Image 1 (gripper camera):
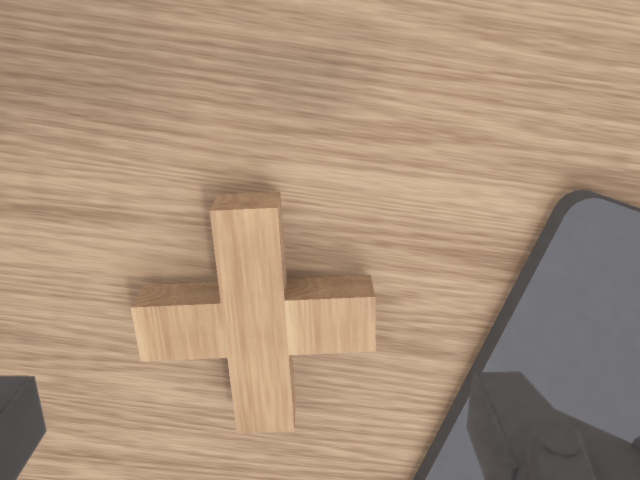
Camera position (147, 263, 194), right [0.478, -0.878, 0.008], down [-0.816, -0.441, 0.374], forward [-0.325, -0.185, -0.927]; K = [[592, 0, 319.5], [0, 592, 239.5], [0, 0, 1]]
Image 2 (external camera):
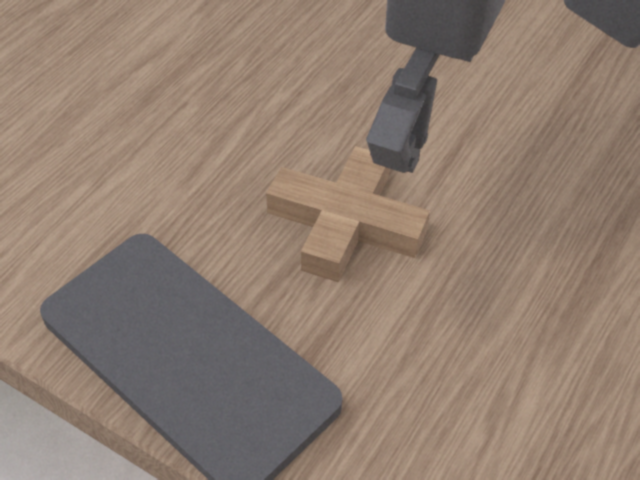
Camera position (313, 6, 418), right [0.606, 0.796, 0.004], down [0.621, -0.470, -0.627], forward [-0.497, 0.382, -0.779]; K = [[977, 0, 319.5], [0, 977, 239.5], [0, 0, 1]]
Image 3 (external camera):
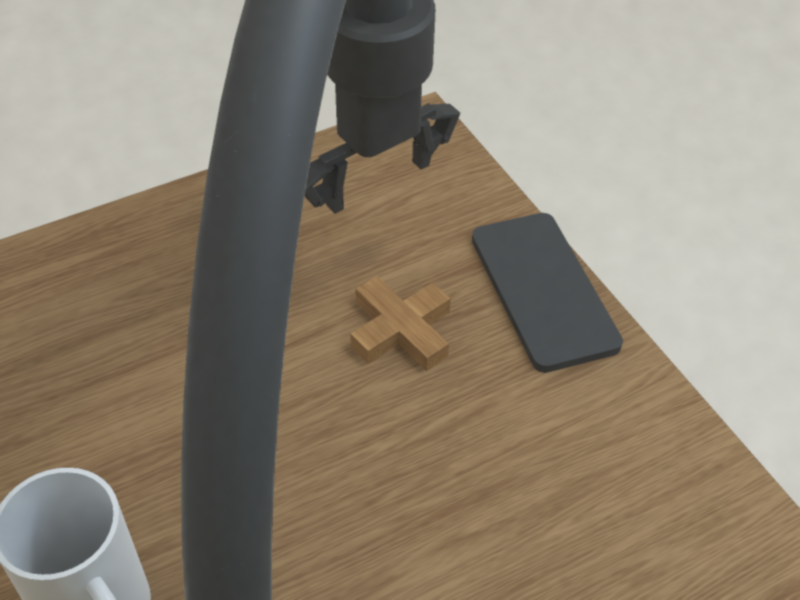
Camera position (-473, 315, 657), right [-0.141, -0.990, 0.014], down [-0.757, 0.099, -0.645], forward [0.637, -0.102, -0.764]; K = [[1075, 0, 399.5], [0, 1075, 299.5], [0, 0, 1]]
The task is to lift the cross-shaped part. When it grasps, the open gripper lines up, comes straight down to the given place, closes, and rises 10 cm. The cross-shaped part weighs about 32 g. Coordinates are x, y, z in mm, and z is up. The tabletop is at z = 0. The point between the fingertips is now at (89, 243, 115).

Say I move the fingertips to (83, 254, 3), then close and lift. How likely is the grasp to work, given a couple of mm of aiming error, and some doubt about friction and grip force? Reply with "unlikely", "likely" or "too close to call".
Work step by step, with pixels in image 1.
Open fingertips: (145, 195) and (350, 193)
Their height above the table: 3 mm
Way in: clear.
The fingers overlap it by 14 mm from their tips.
Width at the pads: 21 mm
Once gripped, the pads press on it head-on.
Weight: about 32 g
Center of mass: (257, 317), 43 mm horizontally from the middle of where it's gripped
The pads can hold that.
Answer: likely
